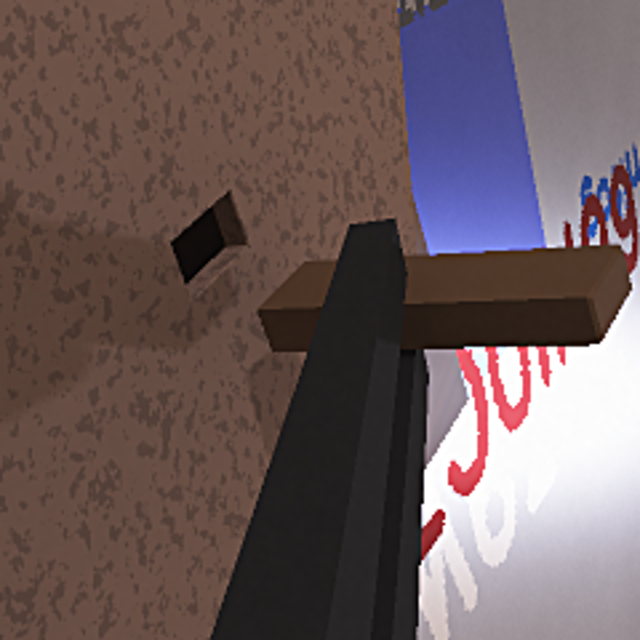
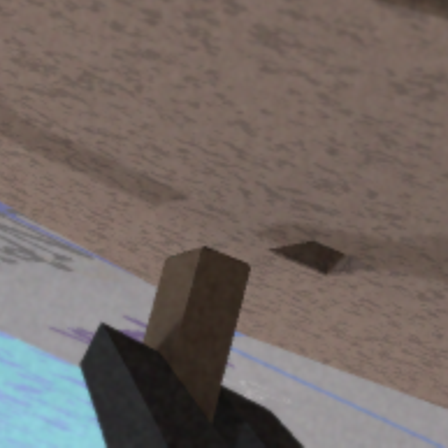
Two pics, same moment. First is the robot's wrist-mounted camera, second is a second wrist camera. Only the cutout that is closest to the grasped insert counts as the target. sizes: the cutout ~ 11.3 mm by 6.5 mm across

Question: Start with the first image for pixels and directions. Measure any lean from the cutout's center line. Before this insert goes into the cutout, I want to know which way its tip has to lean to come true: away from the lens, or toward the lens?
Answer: Toward the lens
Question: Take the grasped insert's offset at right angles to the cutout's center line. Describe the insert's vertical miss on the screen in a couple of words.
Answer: Too far down
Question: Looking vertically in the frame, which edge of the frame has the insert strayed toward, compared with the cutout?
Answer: The bottom edge
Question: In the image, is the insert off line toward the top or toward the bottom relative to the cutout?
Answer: Toward the bottom
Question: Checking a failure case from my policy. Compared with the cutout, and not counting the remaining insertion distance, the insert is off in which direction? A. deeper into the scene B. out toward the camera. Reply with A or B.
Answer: A
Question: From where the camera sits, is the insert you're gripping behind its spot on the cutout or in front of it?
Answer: Behind
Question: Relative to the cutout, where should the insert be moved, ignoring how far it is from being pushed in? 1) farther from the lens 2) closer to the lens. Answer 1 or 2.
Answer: 2
